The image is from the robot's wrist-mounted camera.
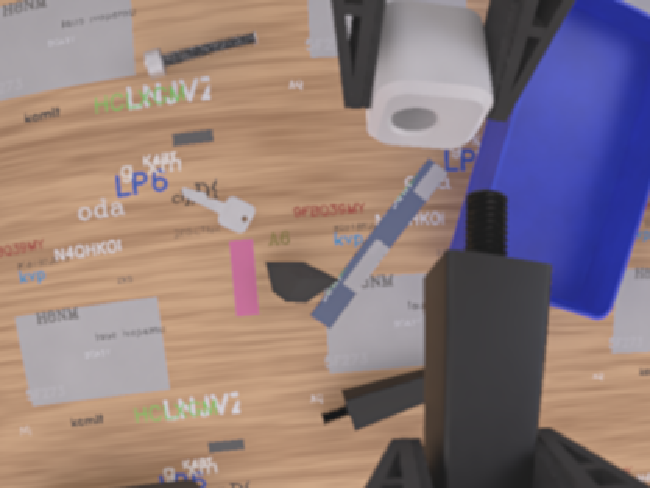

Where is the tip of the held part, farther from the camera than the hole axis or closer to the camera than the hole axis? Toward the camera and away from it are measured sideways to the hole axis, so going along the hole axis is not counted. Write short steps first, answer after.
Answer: Tip at (486, 197), hole at (414, 122)
Gap along the axis ≈ 22.4 mm
Pushed straight in, it lands at (478, 115)
Its miss has a component of 2.6 px closer to the camera
Scale that way ≈ 2.16 px/mm
Offset = 2.6 / 2.16 = 1.2 mm
Final answer: Closer

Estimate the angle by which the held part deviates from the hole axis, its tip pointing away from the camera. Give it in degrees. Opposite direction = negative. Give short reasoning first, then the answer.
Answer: If it were straight, the held part would be seen about 64° from end-on
It's seen about 66° from end-on
Its back end leans 66 - 64 = 2° farther from the camera, so its tip points closer to the camera
Final answer: -2

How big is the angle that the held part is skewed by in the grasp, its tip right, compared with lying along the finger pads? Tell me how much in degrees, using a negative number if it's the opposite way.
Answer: 8

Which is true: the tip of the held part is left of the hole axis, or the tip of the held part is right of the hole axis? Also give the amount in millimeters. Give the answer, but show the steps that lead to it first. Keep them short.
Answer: Tip at (486, 197), hole at (414, 122)
Gap along the axis ≈ 22.4 mm
Pushed straight in, it lands at (478, 115)
Its miss has a component of 64.7 px right
Scale that way ≈ 4.16 px/mm
Offset = 64.7 / 4.16 = 15.6 mm
Final answer: 15.6 mm right

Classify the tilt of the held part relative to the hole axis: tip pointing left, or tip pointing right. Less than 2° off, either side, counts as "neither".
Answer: Right
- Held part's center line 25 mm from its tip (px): (484, 300)
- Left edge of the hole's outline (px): (391, 124)
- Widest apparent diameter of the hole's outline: 47 px
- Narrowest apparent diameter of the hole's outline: 24 px
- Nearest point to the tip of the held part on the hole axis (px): (419, 202)
